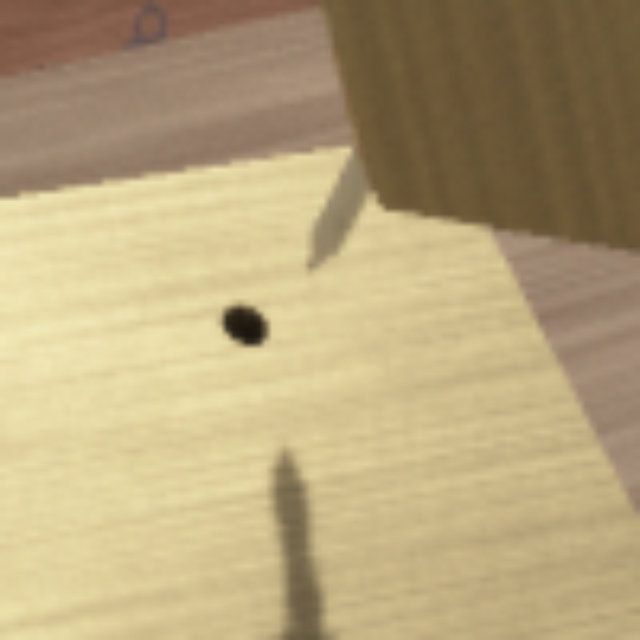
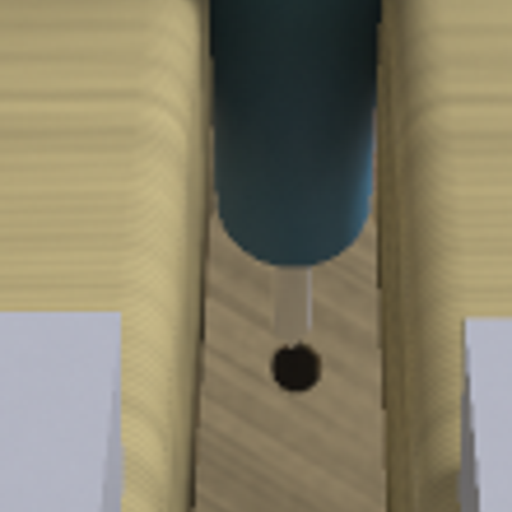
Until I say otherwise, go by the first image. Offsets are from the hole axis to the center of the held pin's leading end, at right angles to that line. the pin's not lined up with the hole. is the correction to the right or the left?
to the left
